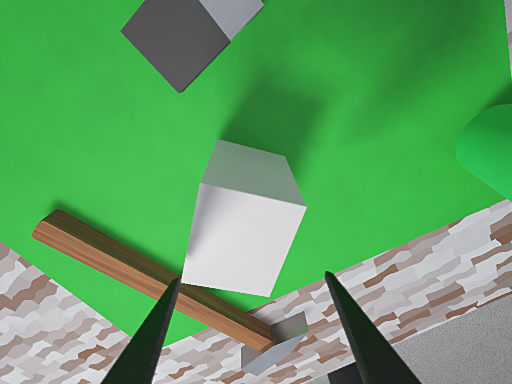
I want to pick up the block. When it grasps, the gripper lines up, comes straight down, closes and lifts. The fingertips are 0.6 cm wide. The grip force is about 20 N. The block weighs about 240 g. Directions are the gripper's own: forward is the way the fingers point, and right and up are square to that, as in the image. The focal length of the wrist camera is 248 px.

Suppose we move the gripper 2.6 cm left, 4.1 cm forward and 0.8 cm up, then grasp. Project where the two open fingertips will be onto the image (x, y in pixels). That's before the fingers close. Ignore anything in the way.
(153, 224) and (268, 220)

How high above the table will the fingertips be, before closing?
4.8 cm

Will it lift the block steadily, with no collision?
No
